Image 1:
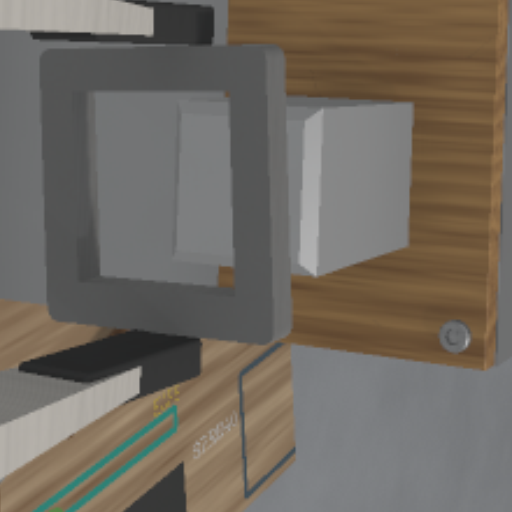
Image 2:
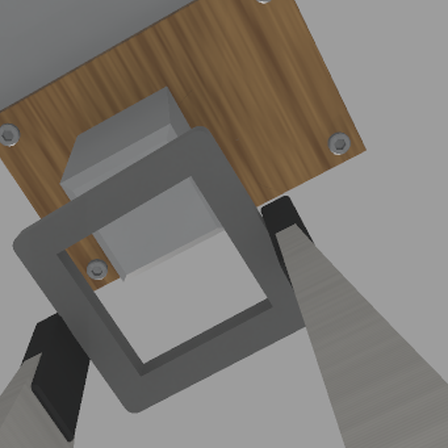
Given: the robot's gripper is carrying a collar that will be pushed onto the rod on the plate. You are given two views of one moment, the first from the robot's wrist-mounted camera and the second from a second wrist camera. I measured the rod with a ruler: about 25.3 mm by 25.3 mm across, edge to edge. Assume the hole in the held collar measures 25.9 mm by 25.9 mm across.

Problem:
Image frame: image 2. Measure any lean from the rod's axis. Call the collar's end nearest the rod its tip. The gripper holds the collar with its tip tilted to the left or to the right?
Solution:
The tip is tilted to the right.
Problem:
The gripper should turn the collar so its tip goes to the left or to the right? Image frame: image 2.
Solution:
So the tip goes to the left.
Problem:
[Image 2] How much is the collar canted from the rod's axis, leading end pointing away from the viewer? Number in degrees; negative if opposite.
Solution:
4
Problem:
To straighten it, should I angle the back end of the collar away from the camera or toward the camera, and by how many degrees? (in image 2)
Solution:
Away from the camera, 4 degrees
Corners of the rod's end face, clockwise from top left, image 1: (181, 113), (304, 121), (299, 264), (176, 250)
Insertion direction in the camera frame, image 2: [-0.03, -0.34, 0.94]
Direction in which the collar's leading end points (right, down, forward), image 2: [0.06, -0.27, 0.96]
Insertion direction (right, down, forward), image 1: [0.39, 0.01, 0.92]
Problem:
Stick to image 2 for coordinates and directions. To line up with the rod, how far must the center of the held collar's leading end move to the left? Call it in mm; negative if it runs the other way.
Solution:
3.8
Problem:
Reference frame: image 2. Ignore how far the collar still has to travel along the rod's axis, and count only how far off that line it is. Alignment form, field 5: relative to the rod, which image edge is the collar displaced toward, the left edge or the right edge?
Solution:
Right edge
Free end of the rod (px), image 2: (145, 209)
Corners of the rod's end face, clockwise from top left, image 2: (72, 190), (166, 139), (217, 227), (126, 274)
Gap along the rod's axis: 24.1 mm
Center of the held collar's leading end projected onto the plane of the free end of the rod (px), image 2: (164, 217)
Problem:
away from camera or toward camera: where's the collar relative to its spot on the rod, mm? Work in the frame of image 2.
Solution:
away from camera, 1.8 mm
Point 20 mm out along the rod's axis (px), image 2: (144, 251)
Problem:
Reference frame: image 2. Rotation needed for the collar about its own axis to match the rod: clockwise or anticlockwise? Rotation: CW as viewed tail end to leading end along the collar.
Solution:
Clockwise
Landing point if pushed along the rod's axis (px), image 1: (259, 172)
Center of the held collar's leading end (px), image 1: (172, 186)
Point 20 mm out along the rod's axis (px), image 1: (166, 199)
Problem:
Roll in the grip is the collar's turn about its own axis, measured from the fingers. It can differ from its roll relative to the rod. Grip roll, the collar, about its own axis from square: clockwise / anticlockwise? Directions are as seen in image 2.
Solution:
Anticlockwise
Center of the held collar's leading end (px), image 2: (166, 270)
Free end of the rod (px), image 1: (238, 187)
